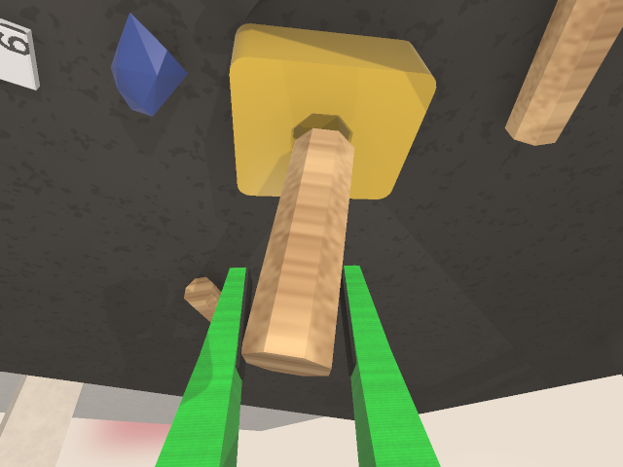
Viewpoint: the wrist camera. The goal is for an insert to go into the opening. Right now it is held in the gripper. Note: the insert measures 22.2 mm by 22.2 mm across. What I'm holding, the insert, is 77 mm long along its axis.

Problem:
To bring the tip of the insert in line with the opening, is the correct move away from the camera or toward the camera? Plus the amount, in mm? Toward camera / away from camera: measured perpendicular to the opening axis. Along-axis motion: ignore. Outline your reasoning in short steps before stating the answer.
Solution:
Tip at x=323, y=153, opening at x=320, y=142
Gap along the axis ≈ 9.3 mm
Pushed straight in, it lands at x=321, y=138
Its miss has a component of 3.0 px toward the camera
Scale that way ≈ 2.1 px/mm
Offset = 3.0 / 2.1 = 1.4 mm
Answer: Away, 1.4 mm
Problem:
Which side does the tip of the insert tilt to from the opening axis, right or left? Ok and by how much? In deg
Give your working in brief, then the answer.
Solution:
Tip at x=323, y=153
50 mm back along its center line: x=303, y=269
If it were straight, that would be at x=342, y=263
The difference has a component of 40.8 px left
At about 3.44 px/mm, that's 40.8 / 3.44 = 11.9 mm
Its rear end leans asin(11.9 / 50) = 14° that way, so its tip points right
Answer: Right, 14 deg
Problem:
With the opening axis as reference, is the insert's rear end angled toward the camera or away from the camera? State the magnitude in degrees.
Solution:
Away, 3 deg
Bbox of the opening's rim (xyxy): [292, 116, 349, 164]
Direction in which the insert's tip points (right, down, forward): [0.14, -0.83, 0.55]
